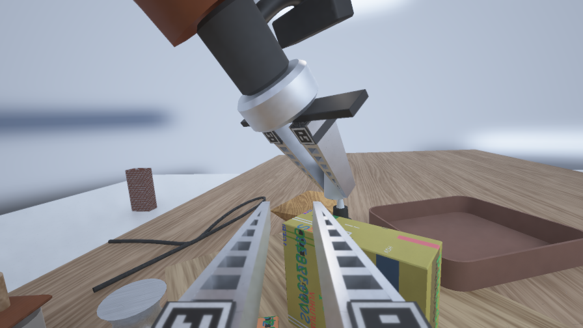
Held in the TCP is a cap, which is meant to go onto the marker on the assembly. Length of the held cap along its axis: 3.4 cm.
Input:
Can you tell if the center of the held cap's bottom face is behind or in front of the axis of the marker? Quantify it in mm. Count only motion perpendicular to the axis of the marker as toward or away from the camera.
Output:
Hard to tell from this view: somewhere between 5.0 mm in front and 9.0 mm behind. A closer look or another angle would help.
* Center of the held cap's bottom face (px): x=334, y=196
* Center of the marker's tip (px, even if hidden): x=340, y=198
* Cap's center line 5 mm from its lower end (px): x=334, y=191
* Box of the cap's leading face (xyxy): [324, 192, 345, 200]
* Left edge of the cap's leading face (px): x=324, y=196
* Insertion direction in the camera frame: [0.06, 0.99, 0.16]
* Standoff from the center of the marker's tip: 1.9 mm
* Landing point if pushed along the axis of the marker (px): x=335, y=198
